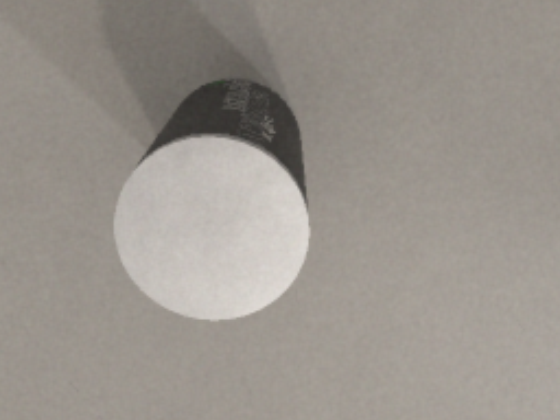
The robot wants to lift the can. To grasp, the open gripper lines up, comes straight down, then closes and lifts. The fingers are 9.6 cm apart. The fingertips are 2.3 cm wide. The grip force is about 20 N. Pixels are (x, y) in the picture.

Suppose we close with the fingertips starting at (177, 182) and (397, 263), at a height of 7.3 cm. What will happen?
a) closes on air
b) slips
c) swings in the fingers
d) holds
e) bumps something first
e
